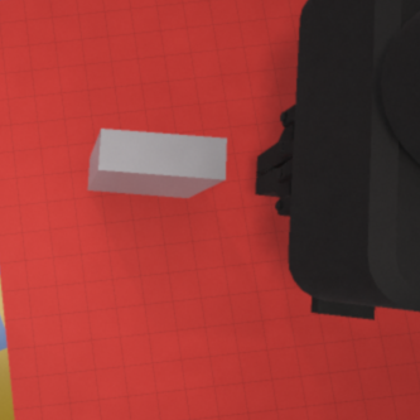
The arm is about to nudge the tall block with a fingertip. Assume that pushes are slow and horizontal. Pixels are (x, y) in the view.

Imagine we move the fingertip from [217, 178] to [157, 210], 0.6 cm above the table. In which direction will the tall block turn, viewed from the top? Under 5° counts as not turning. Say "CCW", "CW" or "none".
CW
